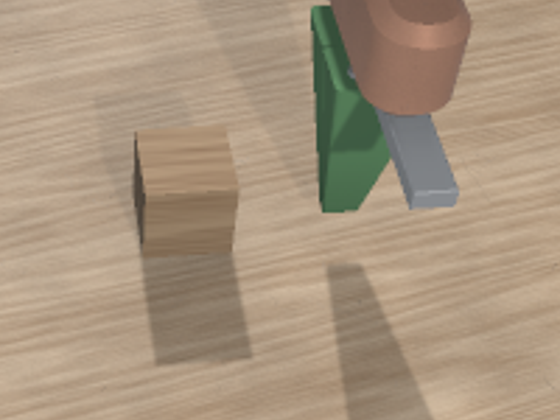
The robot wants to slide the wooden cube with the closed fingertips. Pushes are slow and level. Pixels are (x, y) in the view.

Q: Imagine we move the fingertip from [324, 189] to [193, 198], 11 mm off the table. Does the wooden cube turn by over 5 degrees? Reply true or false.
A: false

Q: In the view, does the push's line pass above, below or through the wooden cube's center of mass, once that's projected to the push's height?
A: Through it

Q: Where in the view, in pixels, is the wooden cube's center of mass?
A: [183, 191]

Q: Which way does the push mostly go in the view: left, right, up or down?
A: left
